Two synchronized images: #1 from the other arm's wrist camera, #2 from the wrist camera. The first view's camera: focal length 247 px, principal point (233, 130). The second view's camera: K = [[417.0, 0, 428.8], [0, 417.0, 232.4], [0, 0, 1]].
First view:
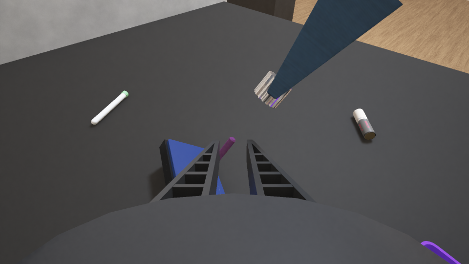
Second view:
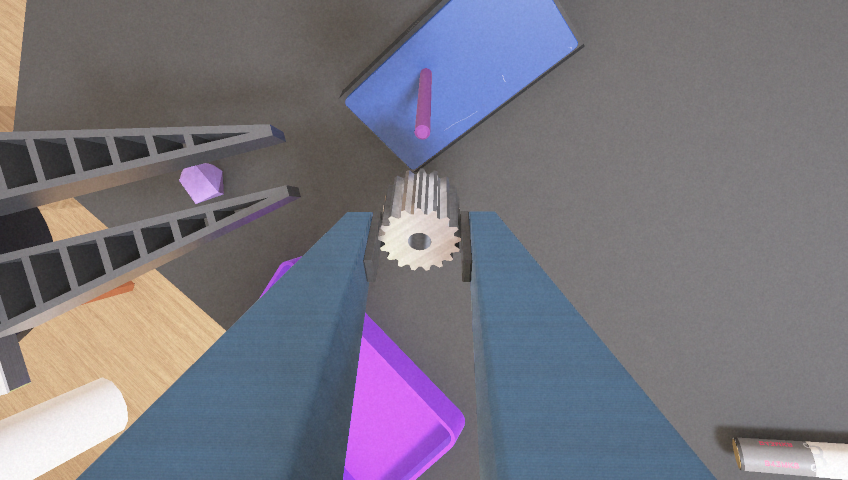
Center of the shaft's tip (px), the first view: (233, 138)
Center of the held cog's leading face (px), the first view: (265, 98)
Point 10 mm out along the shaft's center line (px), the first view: (240, 129)
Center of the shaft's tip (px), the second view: (422, 133)
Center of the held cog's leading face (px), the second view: (422, 200)
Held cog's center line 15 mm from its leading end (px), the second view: (420, 233)
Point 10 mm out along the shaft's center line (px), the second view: (421, 146)
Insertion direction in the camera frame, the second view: [0.02, -0.64, 0.77]
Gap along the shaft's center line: 42.7 mm
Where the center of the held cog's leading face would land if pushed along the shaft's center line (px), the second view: (425, 134)
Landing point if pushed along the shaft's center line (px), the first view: (233, 138)
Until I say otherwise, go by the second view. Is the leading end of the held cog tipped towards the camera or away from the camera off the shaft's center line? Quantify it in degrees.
Towards, 1°
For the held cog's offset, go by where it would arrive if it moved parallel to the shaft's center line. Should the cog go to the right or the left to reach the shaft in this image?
The left
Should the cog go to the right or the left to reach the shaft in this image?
The left
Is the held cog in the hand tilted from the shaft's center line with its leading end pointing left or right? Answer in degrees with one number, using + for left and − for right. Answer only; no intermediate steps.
-1
